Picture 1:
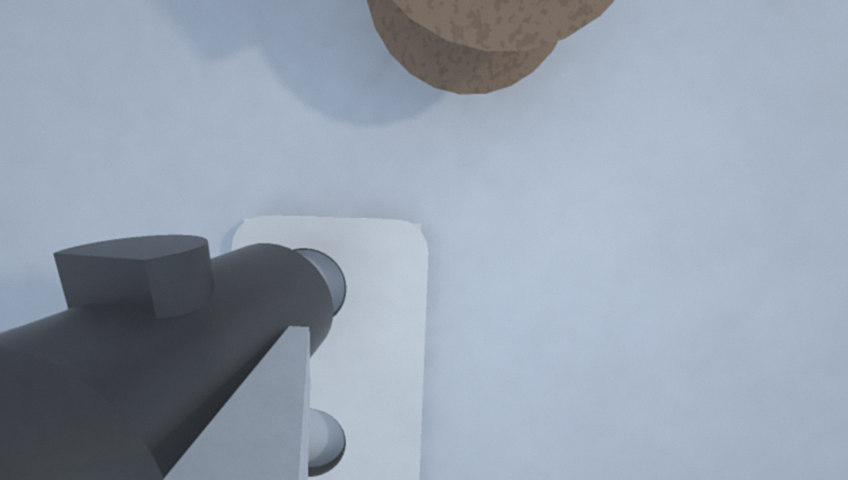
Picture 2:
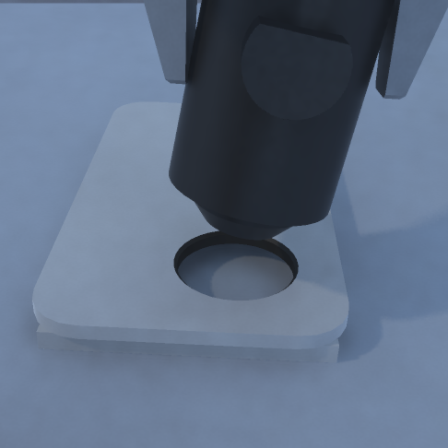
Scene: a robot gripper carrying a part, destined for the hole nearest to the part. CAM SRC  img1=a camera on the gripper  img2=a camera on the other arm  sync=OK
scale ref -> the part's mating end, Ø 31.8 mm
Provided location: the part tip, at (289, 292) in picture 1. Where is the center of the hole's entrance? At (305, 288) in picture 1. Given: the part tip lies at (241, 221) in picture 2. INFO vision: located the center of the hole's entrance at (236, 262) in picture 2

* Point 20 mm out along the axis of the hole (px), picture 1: (287, 303)
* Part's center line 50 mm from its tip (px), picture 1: (166, 381)
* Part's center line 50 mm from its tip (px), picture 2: (286, 41)
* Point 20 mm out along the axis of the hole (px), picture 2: (239, 203)
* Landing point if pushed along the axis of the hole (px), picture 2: (238, 269)
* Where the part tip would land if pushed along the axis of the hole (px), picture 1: (303, 281)

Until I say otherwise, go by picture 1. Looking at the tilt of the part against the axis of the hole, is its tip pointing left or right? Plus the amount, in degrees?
Right, 10 degrees

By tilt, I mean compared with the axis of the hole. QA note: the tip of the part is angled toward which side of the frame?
Right

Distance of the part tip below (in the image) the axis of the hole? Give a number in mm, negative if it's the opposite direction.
-3

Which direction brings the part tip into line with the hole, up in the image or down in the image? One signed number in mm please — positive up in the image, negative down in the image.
-3

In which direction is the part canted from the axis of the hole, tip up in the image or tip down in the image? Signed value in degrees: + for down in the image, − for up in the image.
-6

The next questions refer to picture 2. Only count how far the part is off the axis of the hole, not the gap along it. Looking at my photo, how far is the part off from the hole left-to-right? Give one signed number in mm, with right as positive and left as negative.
+1 mm

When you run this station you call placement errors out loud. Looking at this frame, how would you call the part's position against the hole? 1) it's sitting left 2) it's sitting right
2
